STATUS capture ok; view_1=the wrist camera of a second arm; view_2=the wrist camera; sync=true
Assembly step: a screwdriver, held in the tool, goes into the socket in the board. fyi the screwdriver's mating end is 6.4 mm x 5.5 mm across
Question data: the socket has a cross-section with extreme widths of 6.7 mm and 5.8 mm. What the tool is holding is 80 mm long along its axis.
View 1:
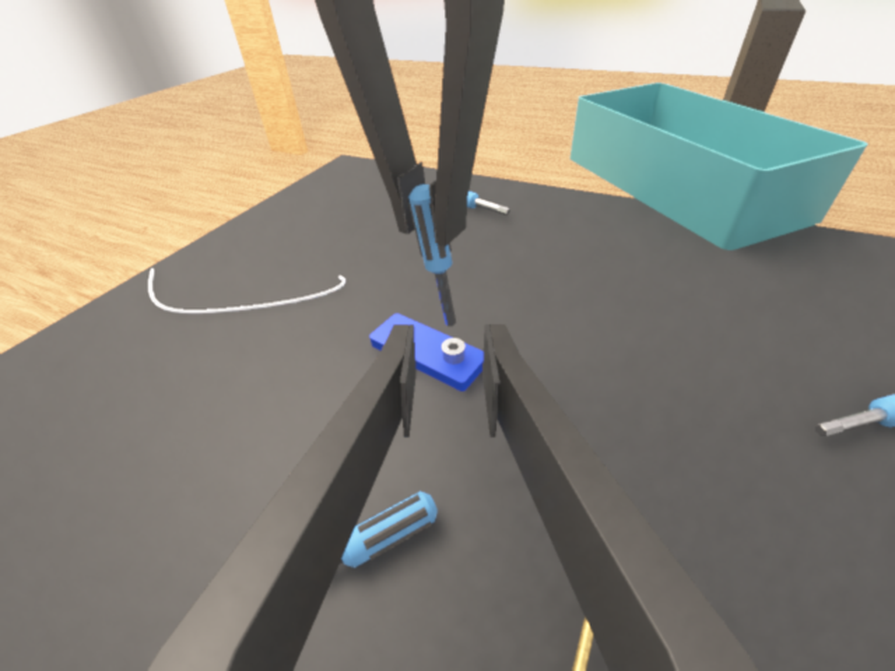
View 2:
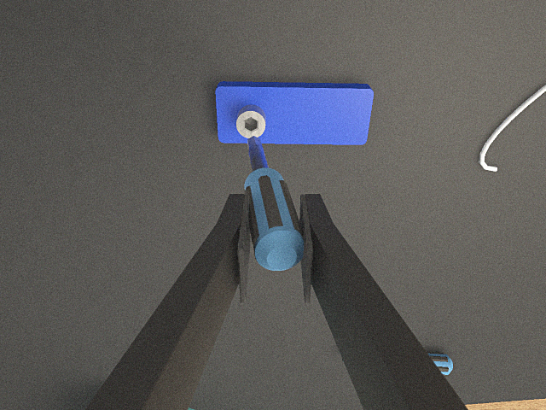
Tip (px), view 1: (451, 323)
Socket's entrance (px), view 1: (453, 346)
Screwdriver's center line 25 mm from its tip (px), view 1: (443, 287)
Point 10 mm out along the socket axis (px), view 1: (452, 333)
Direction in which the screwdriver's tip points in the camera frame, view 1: [0.17, 0.77, 0.62]
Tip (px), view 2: (253, 142)
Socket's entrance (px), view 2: (250, 125)
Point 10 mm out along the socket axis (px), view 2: (249, 133)
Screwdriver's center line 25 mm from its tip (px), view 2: (260, 167)
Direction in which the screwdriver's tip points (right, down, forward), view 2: [-0.14, -0.52, 0.84]
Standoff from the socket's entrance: 15.6 mm
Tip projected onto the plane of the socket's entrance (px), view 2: (255, 128)
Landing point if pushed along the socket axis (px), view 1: (452, 343)
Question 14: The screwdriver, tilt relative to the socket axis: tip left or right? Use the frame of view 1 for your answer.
Right
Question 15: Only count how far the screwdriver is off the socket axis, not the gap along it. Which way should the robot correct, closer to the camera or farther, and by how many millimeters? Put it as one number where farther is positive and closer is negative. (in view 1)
-2.4 mm
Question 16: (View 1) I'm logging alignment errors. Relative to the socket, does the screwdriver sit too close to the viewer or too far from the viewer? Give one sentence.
It sits too far from the viewer.
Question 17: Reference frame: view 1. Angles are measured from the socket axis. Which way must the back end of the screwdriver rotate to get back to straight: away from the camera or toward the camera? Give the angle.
Toward the camera, 3.9°
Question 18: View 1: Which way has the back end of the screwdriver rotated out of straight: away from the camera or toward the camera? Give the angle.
Away from the camera, 3.9°
